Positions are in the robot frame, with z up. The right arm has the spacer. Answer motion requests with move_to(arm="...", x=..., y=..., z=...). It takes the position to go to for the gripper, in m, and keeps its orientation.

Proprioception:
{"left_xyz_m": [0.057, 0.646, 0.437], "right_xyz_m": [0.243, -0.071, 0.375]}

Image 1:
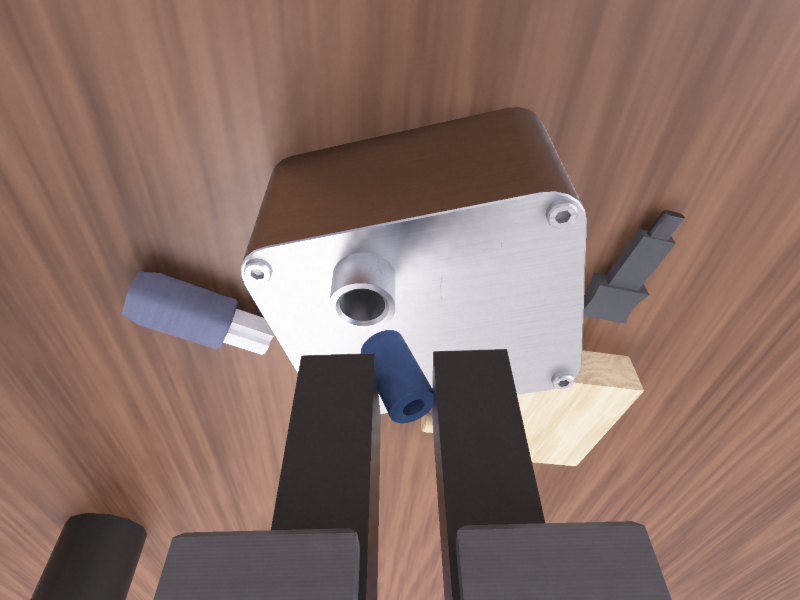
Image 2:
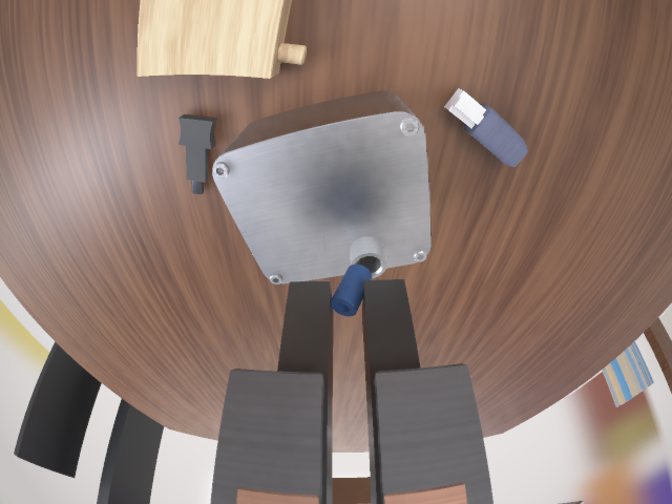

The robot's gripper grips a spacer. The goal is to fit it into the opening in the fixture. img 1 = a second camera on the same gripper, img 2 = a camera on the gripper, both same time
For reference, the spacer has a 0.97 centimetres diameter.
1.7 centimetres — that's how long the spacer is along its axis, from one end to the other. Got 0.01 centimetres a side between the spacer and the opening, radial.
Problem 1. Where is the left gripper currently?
[0.057, 0.646, 0.437]
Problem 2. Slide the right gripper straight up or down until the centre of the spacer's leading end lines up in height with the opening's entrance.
move_to(arm="right", x=0.243, y=-0.071, z=0.367)
